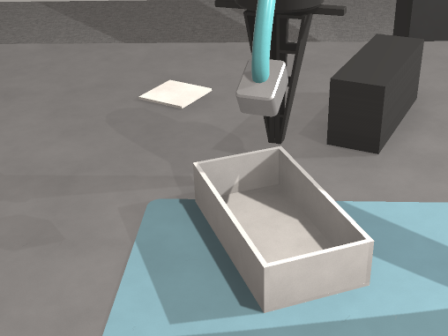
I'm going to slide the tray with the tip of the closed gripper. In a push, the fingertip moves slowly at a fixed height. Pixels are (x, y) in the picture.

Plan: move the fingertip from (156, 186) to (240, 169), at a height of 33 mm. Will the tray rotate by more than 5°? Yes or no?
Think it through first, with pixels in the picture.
In the picture, it goes mostly right.
The center of mass is at (273, 224). Projected to the push's height, it's at (273, 206).
The push's line passes above the center of mass.
Pushing right, above the center of mass, turns it clockwise.
Answer: Yes
